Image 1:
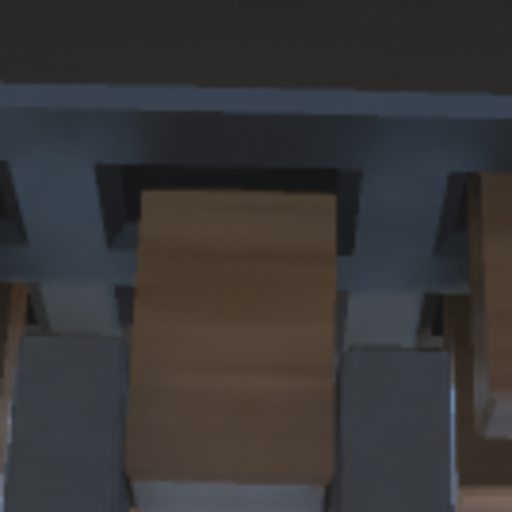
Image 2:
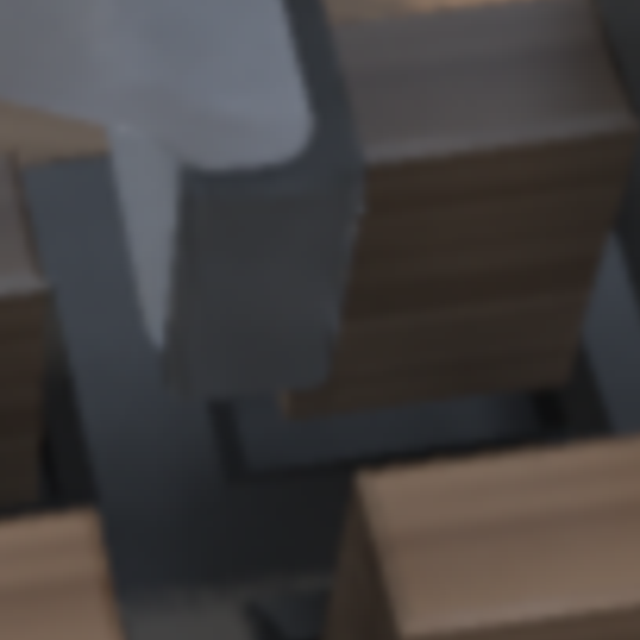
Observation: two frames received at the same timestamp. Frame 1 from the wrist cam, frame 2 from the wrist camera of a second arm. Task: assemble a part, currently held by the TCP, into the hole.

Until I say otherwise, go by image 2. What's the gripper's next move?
It's lined up and straight, so slide it straight in.

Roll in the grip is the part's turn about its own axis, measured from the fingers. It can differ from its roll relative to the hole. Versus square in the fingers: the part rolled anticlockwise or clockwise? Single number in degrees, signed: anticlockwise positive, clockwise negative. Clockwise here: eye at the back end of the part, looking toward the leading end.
2

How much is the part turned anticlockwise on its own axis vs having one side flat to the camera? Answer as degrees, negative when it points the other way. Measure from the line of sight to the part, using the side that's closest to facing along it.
24
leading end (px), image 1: (239, 212)
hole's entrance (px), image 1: (228, 211)
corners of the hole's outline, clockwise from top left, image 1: (116, 175), (339, 180), (333, 245), (126, 240)
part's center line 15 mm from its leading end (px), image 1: (233, 378)
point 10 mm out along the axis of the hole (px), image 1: (224, 319)
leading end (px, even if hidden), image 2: (405, 341)
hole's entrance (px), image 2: (389, 347)
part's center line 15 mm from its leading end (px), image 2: (438, 187)
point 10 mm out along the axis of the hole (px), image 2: (410, 247)
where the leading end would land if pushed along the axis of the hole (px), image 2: (404, 343)
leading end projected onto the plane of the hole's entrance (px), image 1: (239, 211)

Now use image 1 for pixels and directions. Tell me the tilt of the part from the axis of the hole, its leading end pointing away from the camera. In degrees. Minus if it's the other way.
0
